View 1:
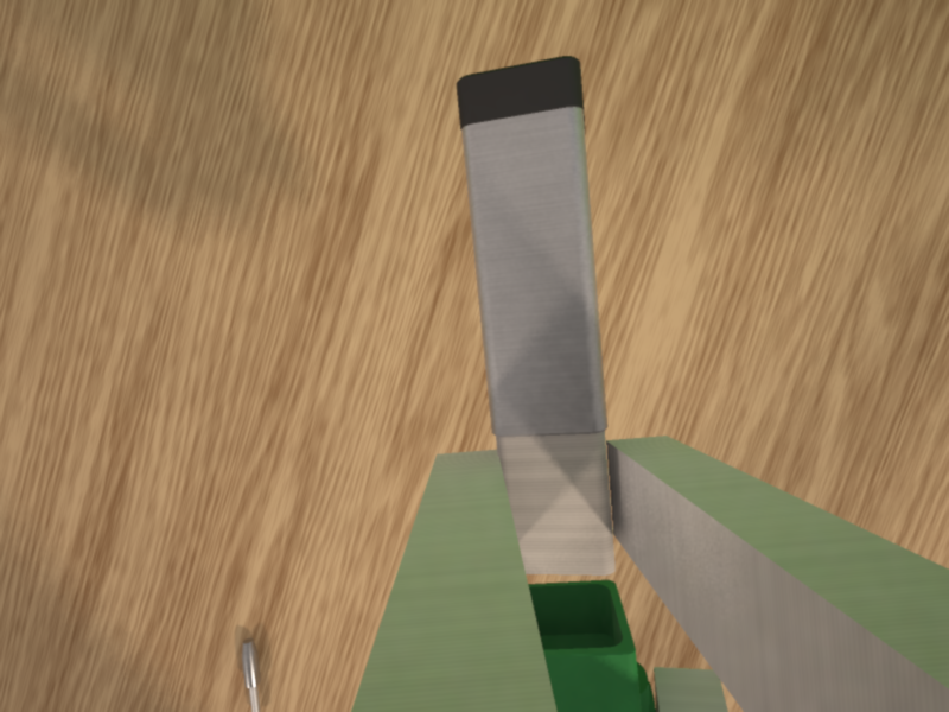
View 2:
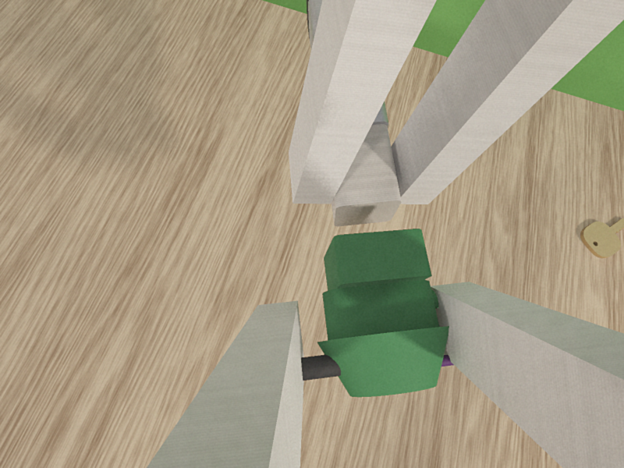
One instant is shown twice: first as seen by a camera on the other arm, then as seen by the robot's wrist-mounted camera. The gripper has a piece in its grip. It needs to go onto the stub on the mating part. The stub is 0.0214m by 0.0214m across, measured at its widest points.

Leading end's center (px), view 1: [560, 614]
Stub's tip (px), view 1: [563, 548]
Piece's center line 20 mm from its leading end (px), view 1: [569, 704]
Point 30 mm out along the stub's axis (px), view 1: [574, 677]
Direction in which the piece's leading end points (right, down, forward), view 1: [-0.11, -0.99, -0.07]
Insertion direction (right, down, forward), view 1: [-0.10, -0.99, -0.10]
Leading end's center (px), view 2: [368, 244]
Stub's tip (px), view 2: [365, 214]
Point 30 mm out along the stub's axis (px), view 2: [378, 302]
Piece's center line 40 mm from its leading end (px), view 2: [391, 378]
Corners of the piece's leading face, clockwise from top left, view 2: [333, 234], [423, 227], [395, 252], [322, 258]
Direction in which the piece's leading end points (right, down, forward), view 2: [-0.11, -0.94, 0.32]
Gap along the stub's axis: 12 mm
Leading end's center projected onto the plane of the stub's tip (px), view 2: [363, 209]
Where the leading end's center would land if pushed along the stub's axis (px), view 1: [555, 560]
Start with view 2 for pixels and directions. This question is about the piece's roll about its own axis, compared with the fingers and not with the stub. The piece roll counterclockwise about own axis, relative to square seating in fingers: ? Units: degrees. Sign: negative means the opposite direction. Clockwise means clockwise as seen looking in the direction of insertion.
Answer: -7
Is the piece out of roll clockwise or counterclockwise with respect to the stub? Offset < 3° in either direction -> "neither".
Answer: Clockwise
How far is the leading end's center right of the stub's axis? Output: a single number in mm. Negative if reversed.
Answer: -1
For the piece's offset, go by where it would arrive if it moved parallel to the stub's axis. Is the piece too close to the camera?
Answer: Yes.
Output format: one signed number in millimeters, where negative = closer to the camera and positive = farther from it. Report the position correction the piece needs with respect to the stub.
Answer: 5
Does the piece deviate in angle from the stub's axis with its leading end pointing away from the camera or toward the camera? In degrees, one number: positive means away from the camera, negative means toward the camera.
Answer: 1
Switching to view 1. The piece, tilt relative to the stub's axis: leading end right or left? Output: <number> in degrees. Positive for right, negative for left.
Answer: -1
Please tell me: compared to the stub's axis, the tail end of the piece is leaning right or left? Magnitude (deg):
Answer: Right, 1°
